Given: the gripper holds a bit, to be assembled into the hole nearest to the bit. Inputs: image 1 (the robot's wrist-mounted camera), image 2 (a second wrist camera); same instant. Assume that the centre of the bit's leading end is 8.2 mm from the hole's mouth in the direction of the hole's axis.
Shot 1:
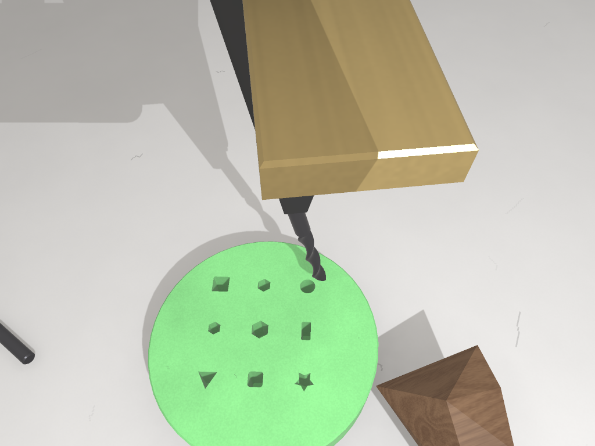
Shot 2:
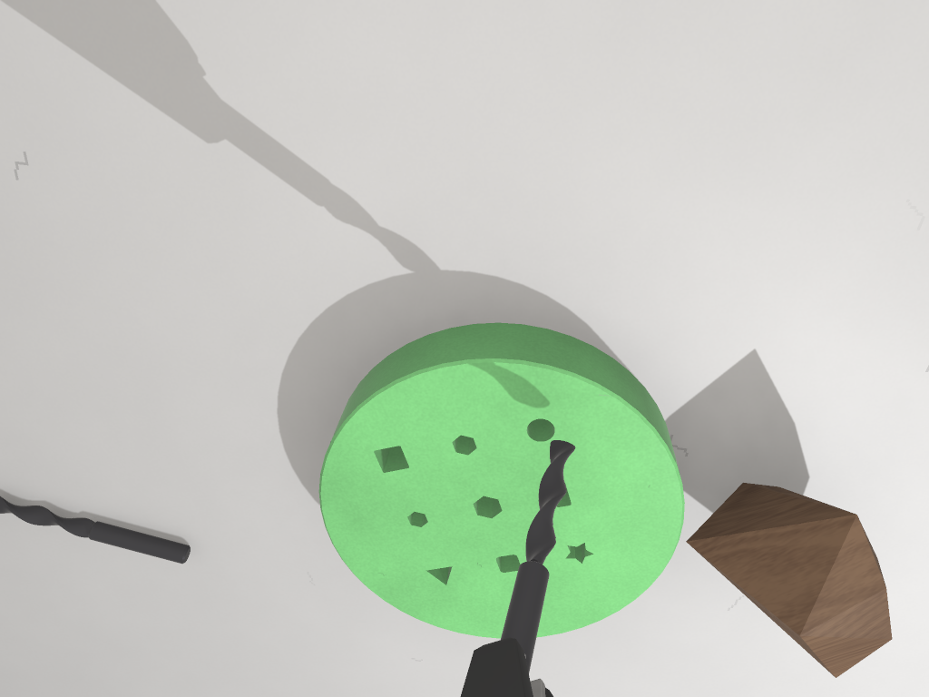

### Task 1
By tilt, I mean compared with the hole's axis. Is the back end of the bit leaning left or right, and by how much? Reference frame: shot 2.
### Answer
Left, 10°
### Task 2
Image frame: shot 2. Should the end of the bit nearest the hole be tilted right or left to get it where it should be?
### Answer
left
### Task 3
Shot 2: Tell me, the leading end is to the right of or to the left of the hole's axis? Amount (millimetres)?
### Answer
5.2 mm right
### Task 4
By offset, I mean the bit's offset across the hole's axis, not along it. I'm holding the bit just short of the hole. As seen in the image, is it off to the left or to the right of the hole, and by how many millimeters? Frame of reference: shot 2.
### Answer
To the right, 5.2 mm
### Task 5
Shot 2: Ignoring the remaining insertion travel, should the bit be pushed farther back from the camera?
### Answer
Yes.
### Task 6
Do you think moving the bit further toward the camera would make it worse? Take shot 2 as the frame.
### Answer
Yes
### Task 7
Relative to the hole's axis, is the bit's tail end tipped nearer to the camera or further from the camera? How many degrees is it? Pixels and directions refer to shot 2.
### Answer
2 degrees further
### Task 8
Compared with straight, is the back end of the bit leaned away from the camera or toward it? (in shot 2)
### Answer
Away from the camera
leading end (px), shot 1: [319, 277]
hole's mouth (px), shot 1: [307, 286]
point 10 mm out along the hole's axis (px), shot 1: [307, 276]
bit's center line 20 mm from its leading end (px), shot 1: [311, 255]
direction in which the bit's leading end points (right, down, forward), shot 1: [0.20, 0.55, 0.81]
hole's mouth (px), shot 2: [540, 430]
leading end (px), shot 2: [563, 445]
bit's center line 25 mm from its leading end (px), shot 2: [545, 520]
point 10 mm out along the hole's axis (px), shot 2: [540, 455]
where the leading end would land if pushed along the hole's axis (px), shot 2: [562, 425]
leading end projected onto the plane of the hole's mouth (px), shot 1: [319, 285]
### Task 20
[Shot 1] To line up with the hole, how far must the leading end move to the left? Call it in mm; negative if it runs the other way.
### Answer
5.5
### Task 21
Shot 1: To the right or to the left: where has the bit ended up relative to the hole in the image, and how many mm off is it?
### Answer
To the right, 5.5 mm
